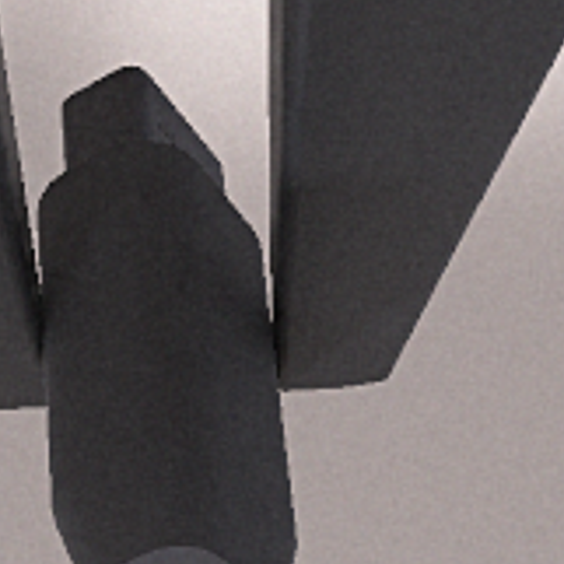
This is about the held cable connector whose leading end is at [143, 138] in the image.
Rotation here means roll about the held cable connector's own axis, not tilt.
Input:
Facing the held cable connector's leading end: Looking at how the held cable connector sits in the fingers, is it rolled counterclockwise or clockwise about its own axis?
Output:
Clockwise
